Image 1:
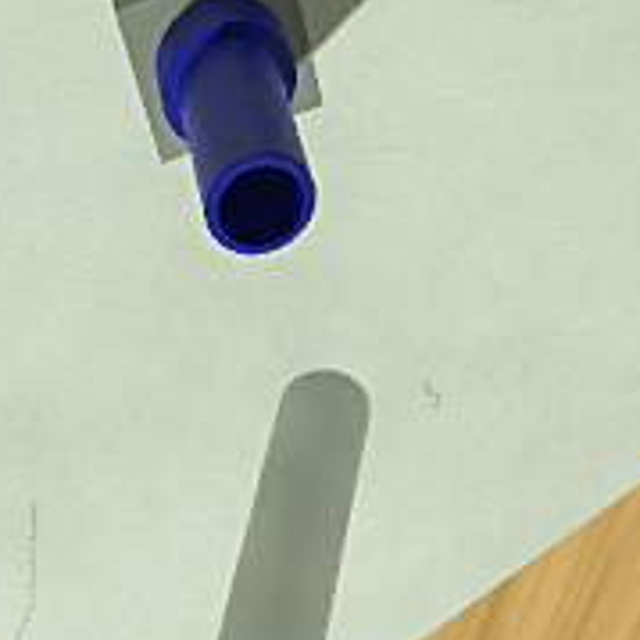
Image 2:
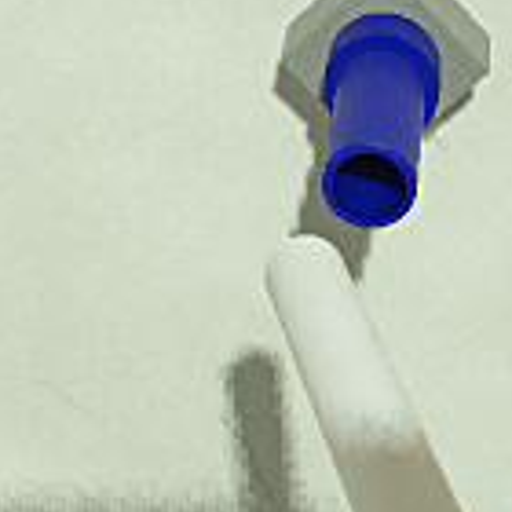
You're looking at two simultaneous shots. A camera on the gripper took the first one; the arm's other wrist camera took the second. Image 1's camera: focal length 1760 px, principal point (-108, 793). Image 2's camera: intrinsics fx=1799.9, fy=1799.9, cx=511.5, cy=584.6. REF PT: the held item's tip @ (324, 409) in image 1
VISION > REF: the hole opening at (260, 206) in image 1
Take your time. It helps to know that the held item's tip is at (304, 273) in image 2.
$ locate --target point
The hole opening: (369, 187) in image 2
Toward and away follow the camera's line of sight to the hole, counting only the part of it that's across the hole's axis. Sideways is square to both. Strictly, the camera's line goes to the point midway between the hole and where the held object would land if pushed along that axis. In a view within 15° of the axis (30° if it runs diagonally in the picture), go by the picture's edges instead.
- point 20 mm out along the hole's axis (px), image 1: (287, 304)

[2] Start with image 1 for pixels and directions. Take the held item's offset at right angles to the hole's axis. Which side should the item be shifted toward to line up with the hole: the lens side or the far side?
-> the lens side

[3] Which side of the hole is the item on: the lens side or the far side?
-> the far side

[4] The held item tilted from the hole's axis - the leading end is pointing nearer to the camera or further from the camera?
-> further
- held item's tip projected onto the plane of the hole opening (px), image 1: (282, 257)
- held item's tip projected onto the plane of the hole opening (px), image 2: (325, 154)

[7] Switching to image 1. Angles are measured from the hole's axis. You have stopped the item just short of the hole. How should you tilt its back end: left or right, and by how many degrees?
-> Right, 15°

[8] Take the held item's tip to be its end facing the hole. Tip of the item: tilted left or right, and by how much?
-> Right by 15°
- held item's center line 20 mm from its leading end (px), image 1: (297, 525)
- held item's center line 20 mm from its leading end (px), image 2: (338, 352)
